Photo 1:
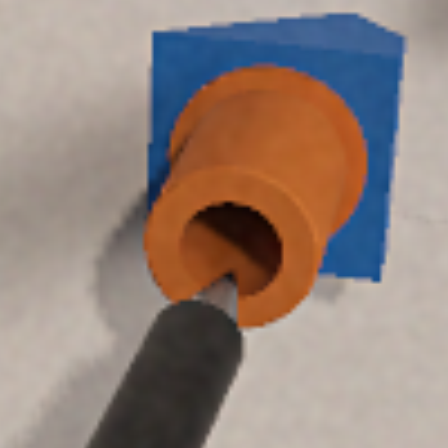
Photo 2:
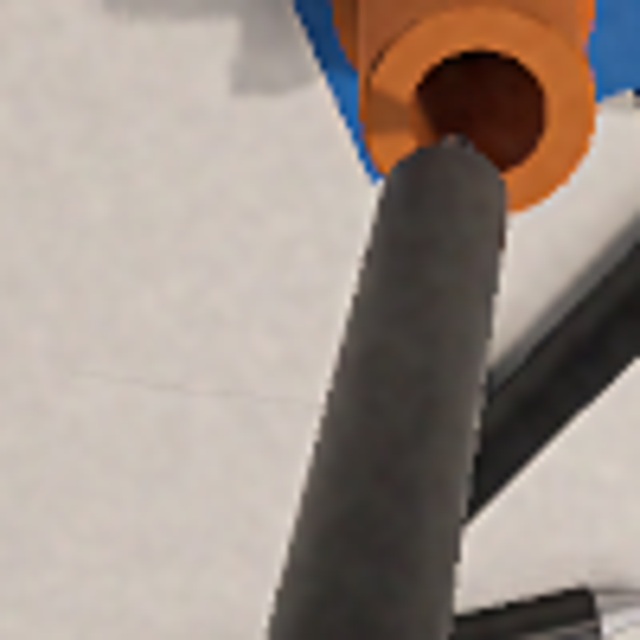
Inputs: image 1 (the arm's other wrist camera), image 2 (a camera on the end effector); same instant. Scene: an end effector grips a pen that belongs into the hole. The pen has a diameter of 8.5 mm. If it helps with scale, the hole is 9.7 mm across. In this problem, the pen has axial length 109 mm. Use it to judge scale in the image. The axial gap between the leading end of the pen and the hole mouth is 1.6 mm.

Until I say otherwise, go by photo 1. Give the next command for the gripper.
Swing the pen's tail end 2° to the right and 6° nearer to the camera, pivoting on its leading end. Shift the pen 0.8 mm to the left and 1.5 mm nearer to the camera. Then guide it straight in.
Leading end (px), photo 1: (231, 274)
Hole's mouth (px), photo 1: (231, 250)
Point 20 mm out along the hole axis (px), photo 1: (195, 337)
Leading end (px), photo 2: (458, 135)
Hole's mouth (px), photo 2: (478, 114)
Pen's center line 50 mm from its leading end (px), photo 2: (394, 454)
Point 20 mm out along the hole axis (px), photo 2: (493, 228)
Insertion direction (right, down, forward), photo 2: [-0.06, -0.57, 0.82]
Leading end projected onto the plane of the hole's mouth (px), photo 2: (457, 127)
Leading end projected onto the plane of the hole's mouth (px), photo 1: (234, 267)

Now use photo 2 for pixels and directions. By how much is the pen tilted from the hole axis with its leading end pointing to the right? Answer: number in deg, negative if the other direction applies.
6

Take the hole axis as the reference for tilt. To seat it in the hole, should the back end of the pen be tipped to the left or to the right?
right
